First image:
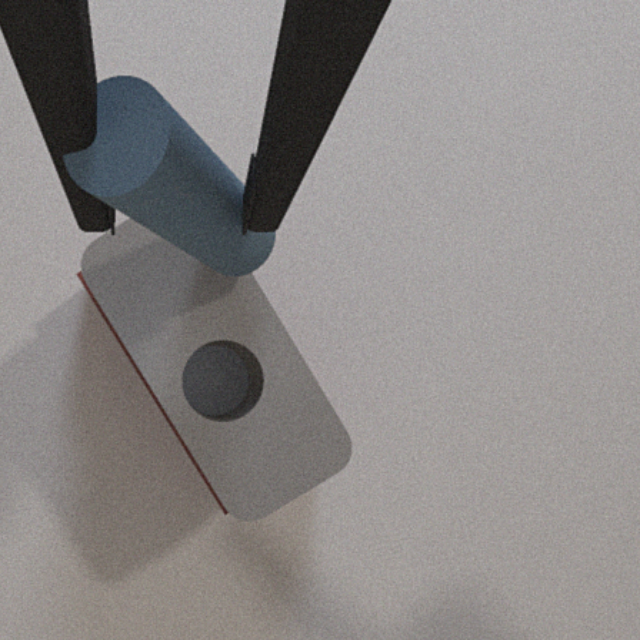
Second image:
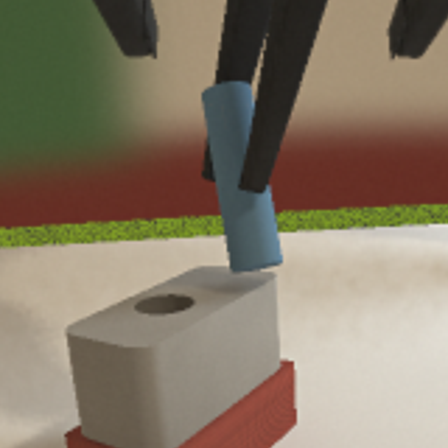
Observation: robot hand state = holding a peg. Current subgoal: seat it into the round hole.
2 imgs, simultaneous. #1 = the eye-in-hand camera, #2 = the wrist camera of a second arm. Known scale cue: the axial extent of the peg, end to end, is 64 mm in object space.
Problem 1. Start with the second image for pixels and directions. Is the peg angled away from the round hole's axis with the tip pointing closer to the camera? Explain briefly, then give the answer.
If it were straight, the peg would be seen about 74° from end-on
It's seen about 96° from end-on
Its tail end leans 96 - 74 = 22° farther from the camera, so its tip points closer to the camera
Final answer: yes
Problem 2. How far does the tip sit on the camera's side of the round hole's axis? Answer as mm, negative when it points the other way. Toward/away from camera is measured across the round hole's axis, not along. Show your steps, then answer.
Tip at x=257, y=267, round hole at x=164, y=304
Gap along the axis ≈ 7.2 mm
Pushed straight in, it lands at x=258, y=287
Its miss has a component of 9.8 px farther from the camera
Scale that way ≈ 0.93 px/mm
Offset = 9.8 / 0.93 = 10.5 mm
Final answer: -10.5
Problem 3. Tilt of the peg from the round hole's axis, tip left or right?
right
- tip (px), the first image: x=237, y=237
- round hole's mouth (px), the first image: x=222, y=381
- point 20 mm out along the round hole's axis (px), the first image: x=230, y=381
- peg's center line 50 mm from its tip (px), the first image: x=151, y=166
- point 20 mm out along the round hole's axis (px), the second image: x=158, y=244
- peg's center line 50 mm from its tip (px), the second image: x=232, y=127
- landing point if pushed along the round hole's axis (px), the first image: x=234, y=243
